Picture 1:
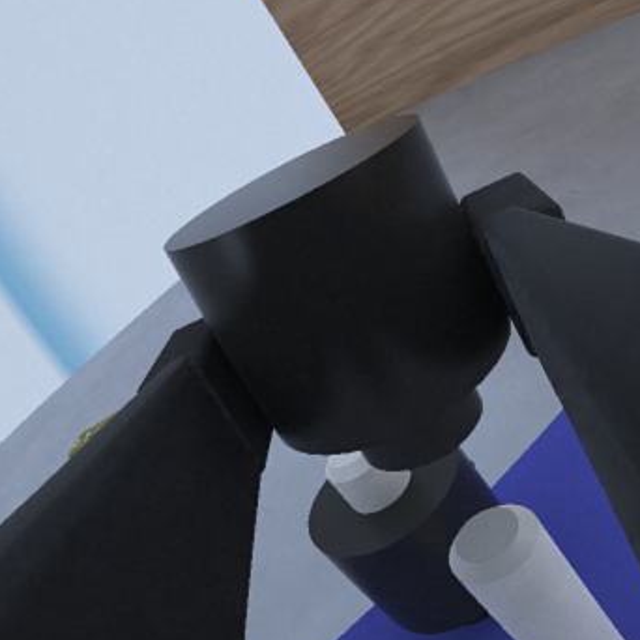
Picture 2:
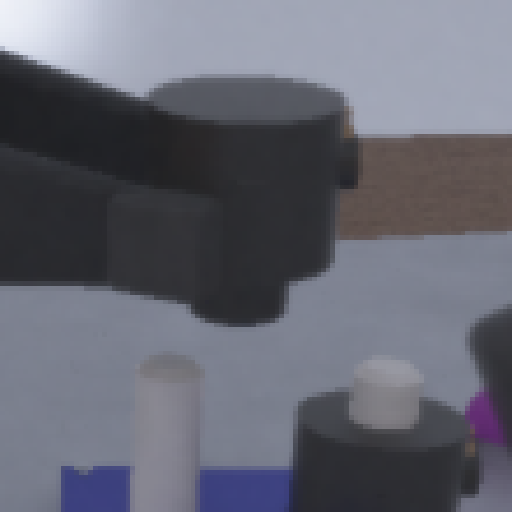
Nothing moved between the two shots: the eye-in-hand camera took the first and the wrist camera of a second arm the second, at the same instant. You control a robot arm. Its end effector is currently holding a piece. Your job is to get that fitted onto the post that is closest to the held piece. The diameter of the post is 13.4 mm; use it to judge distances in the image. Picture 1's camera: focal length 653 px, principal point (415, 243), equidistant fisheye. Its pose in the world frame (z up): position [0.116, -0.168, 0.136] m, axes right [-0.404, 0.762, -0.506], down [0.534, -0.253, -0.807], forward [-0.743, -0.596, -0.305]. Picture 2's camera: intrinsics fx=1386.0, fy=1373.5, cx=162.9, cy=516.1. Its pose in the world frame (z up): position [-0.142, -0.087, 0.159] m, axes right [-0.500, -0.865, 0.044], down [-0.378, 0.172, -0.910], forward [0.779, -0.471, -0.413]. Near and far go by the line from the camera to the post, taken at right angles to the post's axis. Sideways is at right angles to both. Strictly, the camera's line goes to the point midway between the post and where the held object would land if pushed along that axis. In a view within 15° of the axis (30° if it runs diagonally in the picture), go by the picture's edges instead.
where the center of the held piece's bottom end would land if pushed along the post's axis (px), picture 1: (463, 482)
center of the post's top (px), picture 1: (486, 534)
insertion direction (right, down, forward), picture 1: [0.51, 0.81, 0.30]
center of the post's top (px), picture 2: (170, 361)
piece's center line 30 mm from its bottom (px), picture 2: (244, 147)
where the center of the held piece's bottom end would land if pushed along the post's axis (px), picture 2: (233, 370)
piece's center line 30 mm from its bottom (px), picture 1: (321, 239)
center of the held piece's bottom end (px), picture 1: (422, 427)
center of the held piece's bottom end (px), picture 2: (237, 309)
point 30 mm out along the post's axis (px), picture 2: (178, 204)
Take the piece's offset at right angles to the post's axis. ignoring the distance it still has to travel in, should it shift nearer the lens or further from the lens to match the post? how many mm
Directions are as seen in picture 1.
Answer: nearer the lens, 12.4 mm
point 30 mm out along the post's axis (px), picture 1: (361, 371)
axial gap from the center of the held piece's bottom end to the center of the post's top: 12.0 mm
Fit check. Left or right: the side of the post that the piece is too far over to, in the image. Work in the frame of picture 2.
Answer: Right
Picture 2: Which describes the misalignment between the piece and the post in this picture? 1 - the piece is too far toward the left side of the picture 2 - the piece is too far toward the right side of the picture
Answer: 2
